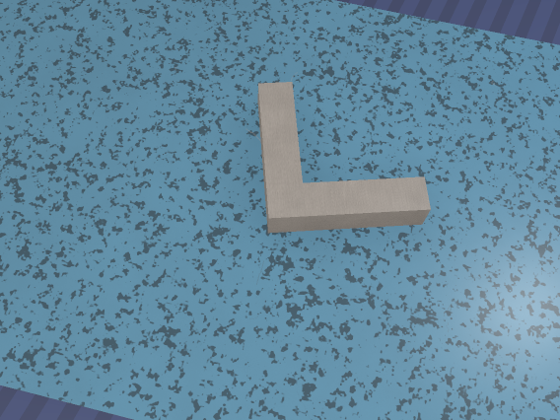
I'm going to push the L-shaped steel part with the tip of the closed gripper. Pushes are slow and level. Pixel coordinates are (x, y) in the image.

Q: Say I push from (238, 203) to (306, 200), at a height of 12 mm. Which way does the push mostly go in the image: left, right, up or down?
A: right

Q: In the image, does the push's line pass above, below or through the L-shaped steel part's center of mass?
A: Below it

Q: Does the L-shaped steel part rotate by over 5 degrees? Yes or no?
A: Yes
